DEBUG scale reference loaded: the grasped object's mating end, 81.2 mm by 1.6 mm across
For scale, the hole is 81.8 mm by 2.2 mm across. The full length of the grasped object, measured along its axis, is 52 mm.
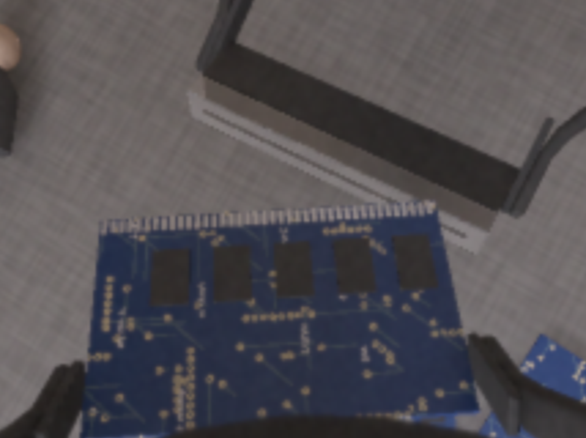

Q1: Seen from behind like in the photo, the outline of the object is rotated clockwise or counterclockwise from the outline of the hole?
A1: counterclockwise

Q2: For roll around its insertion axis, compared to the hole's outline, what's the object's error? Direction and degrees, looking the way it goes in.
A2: Counterclockwise 1.5°

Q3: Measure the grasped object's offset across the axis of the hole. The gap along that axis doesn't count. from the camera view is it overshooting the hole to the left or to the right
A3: to the left

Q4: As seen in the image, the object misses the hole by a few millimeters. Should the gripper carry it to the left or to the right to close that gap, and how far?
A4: To the right, 6.0 mm

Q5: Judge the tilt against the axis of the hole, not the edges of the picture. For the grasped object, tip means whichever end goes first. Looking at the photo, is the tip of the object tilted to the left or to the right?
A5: To the left.

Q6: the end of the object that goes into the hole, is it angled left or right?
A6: left

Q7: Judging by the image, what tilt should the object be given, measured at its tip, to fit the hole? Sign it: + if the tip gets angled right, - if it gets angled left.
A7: 32.0°

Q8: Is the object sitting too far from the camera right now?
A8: No

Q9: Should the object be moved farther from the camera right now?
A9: Yes

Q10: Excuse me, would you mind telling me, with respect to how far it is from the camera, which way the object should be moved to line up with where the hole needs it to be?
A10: Farther from the camera
